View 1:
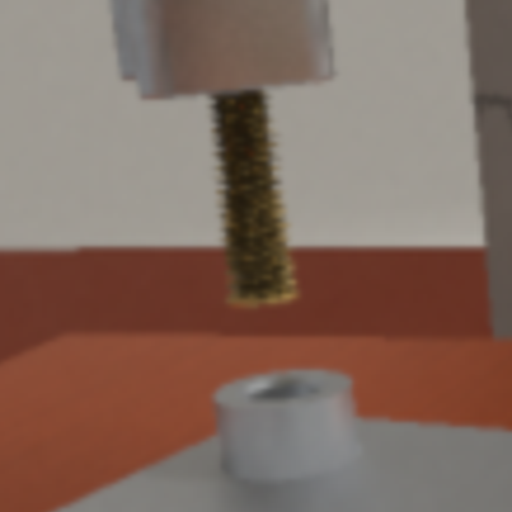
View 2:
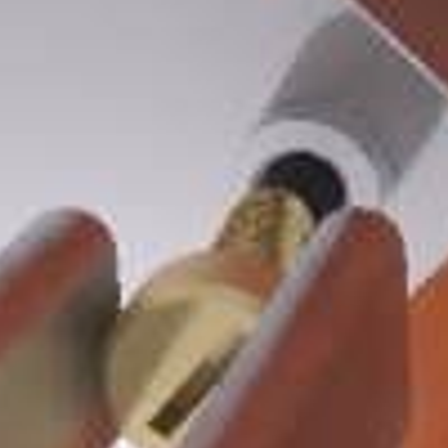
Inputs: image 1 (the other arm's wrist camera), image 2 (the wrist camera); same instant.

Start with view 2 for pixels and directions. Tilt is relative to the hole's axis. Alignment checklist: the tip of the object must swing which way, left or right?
right
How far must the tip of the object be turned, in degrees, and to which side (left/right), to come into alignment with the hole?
5 degrees, right
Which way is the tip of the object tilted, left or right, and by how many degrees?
Left, 5 degrees
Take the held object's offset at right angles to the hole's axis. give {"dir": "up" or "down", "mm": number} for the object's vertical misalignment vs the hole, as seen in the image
{"dir": "up", "mm": 1}
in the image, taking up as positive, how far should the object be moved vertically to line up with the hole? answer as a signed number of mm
-1 mm
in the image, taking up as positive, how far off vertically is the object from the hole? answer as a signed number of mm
+1 mm
